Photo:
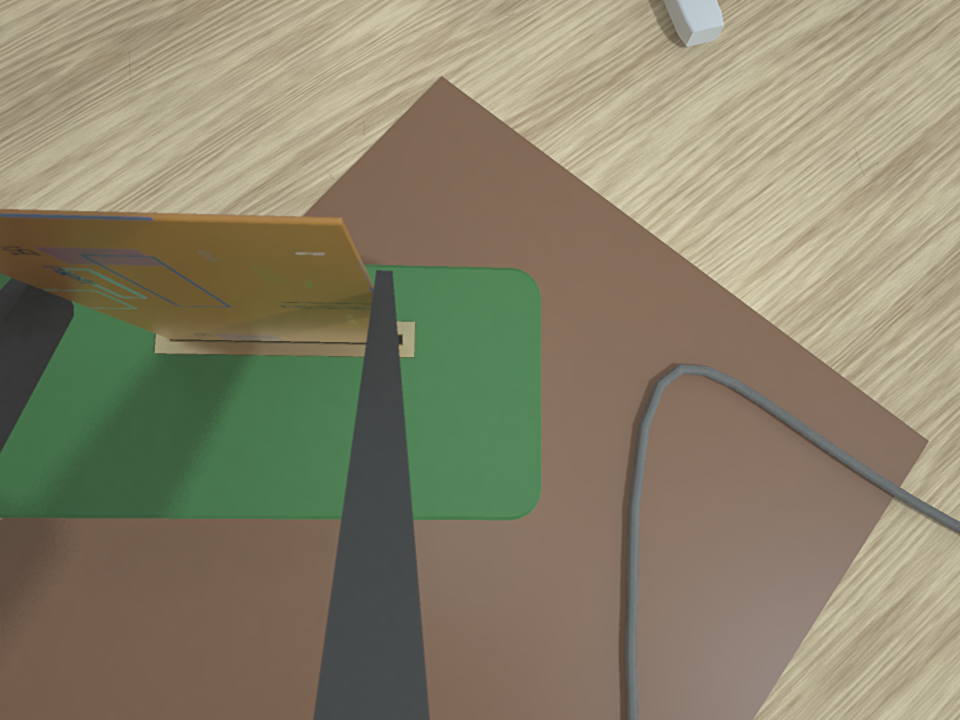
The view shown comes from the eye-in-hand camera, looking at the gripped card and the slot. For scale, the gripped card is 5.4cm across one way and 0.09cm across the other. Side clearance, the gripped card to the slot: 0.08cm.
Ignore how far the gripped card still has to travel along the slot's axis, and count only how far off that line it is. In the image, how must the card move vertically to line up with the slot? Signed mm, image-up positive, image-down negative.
+0.7 mm
